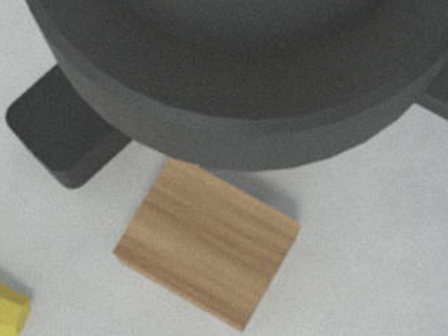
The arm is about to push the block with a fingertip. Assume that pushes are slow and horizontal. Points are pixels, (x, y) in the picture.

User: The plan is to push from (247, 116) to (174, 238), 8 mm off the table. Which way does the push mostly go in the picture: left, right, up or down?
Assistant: down

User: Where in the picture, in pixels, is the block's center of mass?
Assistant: (208, 244)

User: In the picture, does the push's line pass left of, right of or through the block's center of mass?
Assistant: Left of it

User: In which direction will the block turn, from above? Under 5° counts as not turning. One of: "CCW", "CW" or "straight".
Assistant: CCW
